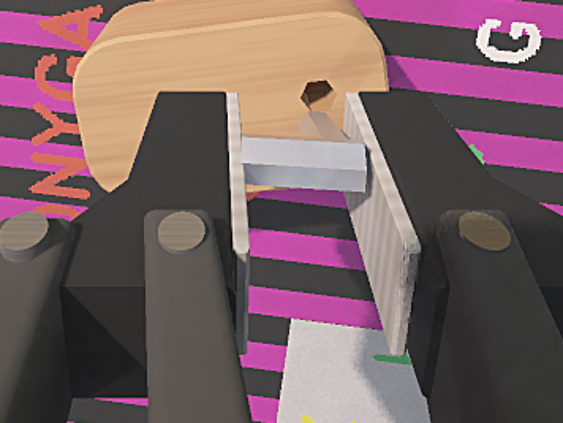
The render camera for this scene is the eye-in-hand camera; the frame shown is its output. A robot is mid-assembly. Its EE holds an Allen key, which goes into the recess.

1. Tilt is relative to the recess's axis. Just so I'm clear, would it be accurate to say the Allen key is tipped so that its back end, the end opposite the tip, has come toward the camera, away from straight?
Yes
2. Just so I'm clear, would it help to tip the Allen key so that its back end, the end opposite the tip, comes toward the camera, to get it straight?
No
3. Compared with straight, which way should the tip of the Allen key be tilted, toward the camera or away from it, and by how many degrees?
Toward the camera, 21°
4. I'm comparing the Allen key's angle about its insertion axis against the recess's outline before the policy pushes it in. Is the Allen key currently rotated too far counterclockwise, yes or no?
No.
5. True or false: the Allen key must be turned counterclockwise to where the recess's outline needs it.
True
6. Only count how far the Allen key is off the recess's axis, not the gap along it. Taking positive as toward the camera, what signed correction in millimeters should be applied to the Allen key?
+1.8 mm
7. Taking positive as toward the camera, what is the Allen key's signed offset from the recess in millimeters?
-1.8 mm
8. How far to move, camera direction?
1.8 mm toward the camera.
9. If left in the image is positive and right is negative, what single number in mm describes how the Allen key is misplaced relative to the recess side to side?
+2.0 mm
